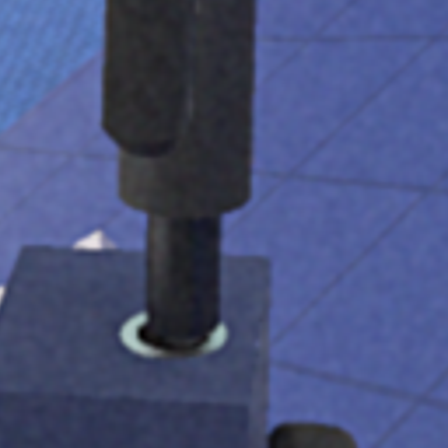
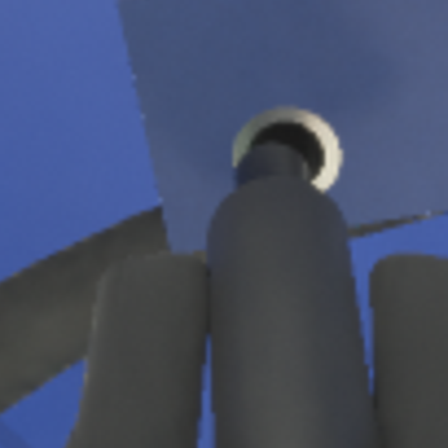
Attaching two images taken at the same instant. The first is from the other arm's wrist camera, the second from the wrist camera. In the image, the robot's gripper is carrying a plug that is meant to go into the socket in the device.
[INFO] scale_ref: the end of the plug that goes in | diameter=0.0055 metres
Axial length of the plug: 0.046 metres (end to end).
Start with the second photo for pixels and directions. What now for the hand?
Tilt the plug's back end 3.4° left, pivoting on its tip. Shift the plug 1 mm right and 1 mm towards the camera. Then guide it straight in.
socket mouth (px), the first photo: (173,334)
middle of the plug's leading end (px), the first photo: (182,333)
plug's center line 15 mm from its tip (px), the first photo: (185,141)
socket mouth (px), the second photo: (286,156)
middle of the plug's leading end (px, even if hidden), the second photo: (271,173)
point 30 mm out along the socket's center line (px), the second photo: (278,361)
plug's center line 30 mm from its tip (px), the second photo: (290,379)
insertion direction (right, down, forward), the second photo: [0.01, -0.30, 0.95]
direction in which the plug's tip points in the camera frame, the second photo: [-0.05, -0.30, 0.95]
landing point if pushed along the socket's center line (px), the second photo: (271,168)
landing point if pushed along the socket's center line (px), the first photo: (182,342)
